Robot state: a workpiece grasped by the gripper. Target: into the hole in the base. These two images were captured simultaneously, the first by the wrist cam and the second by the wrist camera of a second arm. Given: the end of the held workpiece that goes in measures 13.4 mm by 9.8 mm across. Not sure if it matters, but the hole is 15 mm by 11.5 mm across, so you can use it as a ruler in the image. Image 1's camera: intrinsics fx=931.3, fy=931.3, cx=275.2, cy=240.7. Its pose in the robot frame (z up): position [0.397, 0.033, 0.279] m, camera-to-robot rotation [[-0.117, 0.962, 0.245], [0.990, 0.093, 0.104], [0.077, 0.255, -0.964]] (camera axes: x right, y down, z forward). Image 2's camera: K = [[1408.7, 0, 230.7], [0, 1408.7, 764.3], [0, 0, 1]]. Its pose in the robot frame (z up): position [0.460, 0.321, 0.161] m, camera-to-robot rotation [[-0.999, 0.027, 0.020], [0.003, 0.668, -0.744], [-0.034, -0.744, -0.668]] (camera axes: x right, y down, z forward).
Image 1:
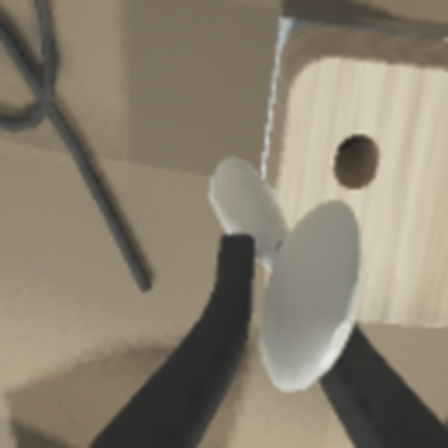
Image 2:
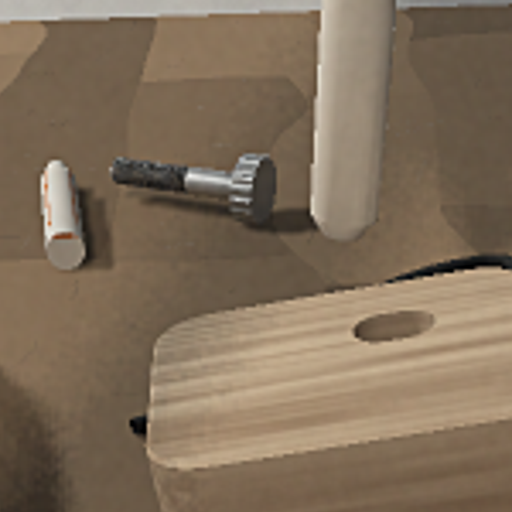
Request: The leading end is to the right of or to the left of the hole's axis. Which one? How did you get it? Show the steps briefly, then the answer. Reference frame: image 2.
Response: Leading end at (343, 233), hole at (393, 325)
Gap along the axis ≈ 5.7 mm
Pushed straight in, it lands at (346, 261)
Its miss has a component of 39.2 px to the left
Scale that way ≈ 5.29 px/mm
Offset = 39.2 / 5.29 = 7.4 mm
Answer: Left

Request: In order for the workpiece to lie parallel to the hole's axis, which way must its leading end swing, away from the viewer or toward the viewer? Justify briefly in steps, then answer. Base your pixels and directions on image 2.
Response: If it were straight, the workpiece would be seen about 68° from end-on
It's seen about 64° from end-on
Its rear end leans 68 - 64 = 4° toward the viewer, so its leading end points away from the viewer
Answer: Toward

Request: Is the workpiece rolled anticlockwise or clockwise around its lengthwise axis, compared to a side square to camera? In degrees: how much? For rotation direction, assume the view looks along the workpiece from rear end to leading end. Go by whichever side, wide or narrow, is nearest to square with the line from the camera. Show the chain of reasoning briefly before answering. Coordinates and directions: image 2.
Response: Across its leading end, its midline runs from (323, 230) to (362, 236)
Square to the camera, that would run from (323, 232) to (363, 234)
So it's rolled about 12° clockwise
Answer: 12° clockwise

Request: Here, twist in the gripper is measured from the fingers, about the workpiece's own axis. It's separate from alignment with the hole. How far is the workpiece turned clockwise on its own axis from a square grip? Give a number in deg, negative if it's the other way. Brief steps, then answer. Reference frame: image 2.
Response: Across its leading end, its midline runs from (323, 230) to (362, 236)
Square in the fingers, that would run from (323, 234) to (363, 232)
So it's rolled about 24° clockwise
Answer: 24

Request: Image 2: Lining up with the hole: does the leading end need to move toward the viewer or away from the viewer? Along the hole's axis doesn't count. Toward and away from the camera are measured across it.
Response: Toward

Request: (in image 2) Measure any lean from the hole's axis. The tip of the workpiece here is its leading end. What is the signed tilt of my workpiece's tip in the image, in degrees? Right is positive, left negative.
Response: -11°

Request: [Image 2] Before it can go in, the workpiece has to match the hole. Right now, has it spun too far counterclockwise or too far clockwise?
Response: clockwise
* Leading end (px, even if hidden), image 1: (228, 181)
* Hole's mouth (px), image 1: (356, 162)
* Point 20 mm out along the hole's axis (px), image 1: (368, 189)
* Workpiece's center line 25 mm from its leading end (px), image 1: (241, 199)
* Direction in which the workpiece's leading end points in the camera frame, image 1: [-0.16, -0.22, 0.96]
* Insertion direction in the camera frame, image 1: [-0.06, -0.39, 0.92]
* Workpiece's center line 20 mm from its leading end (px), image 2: (350, 130)
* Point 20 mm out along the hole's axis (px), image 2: (382, 217)
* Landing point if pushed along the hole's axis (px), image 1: (228, 174)

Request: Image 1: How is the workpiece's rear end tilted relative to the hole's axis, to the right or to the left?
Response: Right
